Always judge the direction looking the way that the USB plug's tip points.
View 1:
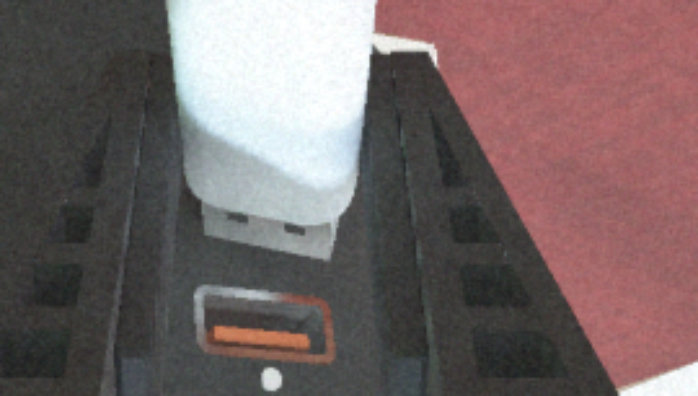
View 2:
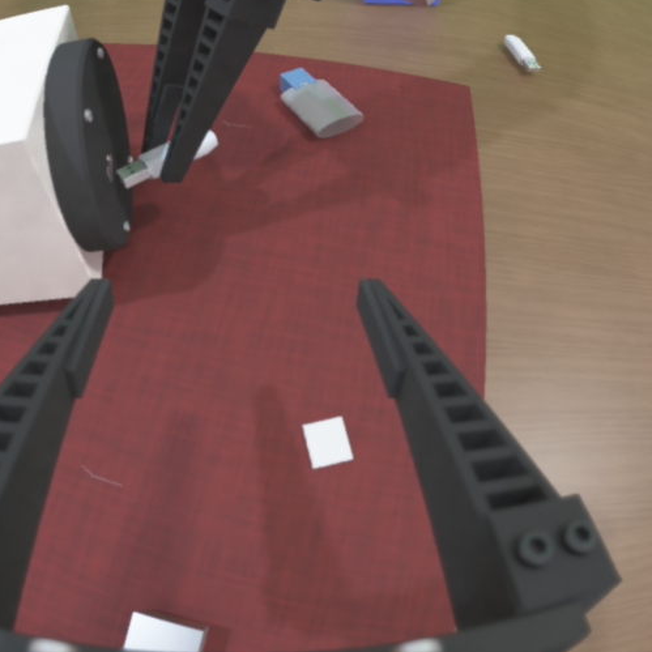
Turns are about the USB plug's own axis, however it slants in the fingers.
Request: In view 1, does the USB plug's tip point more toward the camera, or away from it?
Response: away
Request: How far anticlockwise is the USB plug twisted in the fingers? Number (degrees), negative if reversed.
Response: -13
